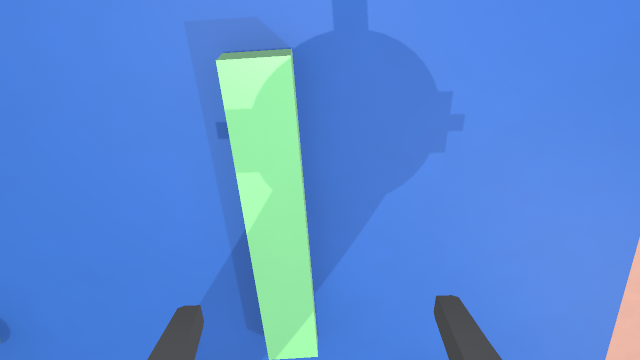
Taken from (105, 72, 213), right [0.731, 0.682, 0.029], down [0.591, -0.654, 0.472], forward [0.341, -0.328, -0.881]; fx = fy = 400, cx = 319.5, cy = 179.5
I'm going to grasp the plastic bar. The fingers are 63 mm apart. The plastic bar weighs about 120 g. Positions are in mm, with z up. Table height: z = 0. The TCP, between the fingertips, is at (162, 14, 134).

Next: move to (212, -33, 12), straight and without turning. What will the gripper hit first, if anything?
The plastic bar

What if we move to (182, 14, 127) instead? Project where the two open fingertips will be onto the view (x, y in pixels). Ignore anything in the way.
(262, 327) and (469, 319)
